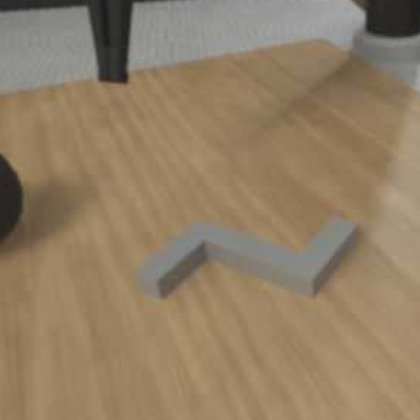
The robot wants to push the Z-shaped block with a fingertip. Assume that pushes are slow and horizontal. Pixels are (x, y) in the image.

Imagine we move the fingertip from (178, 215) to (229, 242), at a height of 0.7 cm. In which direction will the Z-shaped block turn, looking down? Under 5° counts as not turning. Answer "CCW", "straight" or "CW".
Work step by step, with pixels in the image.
In the image, it goes mostly right.
The center of mass is at (253, 256).
The push's line passes through the center of mass.
Pushing right, through the center of mass, slides it with almost no turn.
Answer: straight
